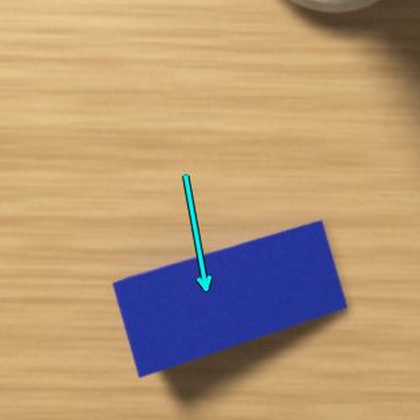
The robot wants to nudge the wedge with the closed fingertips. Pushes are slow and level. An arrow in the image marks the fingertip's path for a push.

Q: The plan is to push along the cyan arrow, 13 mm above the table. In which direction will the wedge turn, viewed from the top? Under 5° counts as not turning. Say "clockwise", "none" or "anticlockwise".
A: none
